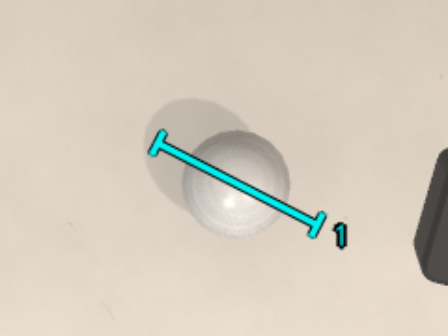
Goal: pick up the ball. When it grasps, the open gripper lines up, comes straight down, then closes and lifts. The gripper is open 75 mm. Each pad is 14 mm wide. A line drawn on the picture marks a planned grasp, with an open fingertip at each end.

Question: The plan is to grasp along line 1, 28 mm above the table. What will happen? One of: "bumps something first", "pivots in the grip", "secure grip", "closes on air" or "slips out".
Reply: secure grip
